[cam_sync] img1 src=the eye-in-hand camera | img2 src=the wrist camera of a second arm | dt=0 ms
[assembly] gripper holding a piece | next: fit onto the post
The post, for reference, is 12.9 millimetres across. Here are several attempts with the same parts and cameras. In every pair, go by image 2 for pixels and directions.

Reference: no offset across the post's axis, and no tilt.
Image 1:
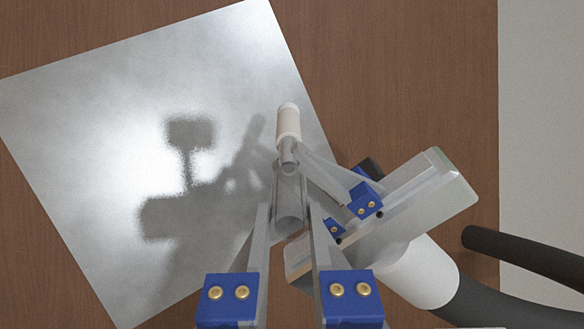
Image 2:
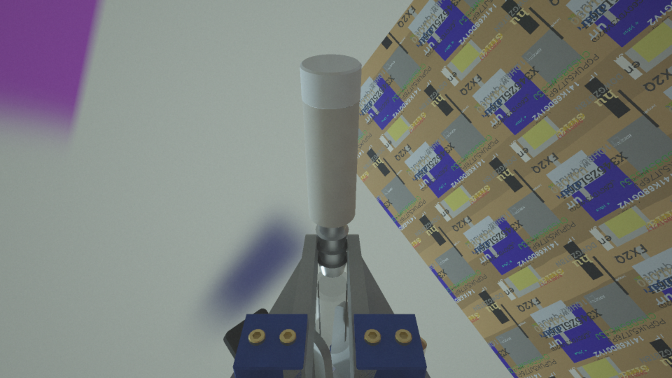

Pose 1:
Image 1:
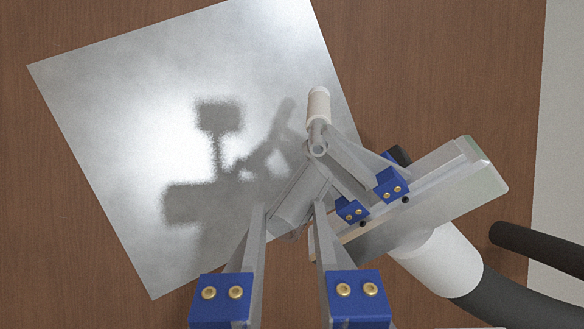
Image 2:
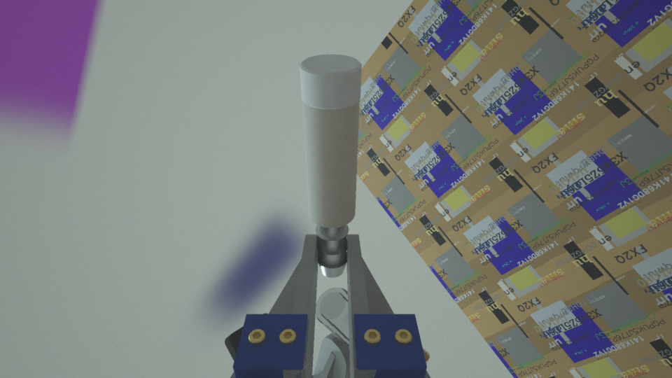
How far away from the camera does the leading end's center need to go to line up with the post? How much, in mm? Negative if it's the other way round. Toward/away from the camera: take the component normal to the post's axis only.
-0.1
